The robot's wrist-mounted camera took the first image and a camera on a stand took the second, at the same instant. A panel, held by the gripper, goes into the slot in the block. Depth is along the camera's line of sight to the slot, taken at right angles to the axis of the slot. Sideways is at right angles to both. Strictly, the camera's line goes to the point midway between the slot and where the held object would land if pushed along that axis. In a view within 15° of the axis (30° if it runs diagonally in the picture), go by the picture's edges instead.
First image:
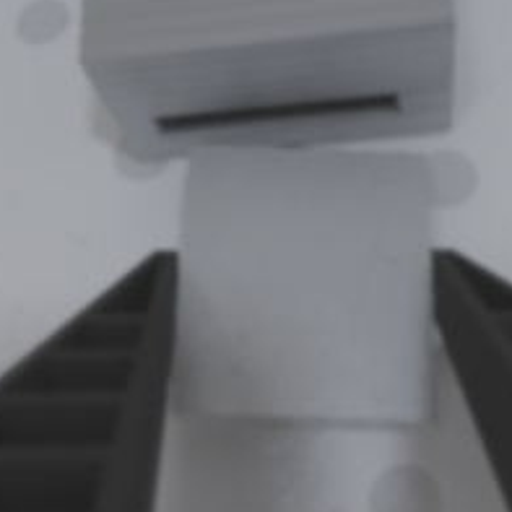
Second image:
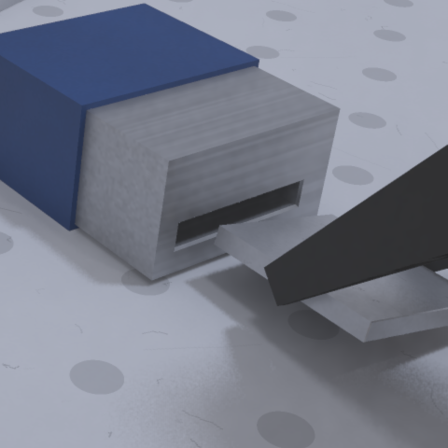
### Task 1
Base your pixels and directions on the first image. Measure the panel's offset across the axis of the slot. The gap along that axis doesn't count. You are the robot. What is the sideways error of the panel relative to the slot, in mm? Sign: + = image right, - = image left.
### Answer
+4.2 mm
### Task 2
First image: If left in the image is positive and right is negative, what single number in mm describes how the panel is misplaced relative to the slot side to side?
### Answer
-4.2 mm
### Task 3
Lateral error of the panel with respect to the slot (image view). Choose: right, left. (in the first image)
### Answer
Right
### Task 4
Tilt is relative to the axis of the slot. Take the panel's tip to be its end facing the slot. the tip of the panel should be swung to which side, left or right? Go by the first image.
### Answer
left
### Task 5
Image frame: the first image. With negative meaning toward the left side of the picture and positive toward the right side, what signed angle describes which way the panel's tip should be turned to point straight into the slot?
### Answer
-3°
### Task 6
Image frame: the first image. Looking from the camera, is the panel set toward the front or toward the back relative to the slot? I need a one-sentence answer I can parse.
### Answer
It is set toward the back.
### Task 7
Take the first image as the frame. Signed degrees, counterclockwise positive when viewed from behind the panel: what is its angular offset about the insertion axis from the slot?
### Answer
-11
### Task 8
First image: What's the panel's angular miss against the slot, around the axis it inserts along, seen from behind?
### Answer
11 degrees clockwise
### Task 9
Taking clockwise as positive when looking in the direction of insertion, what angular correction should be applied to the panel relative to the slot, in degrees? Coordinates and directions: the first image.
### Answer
-11°
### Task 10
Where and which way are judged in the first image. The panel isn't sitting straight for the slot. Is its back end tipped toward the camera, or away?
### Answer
Toward
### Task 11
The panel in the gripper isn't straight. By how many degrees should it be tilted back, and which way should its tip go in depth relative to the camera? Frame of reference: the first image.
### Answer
2°, tip toward the camera
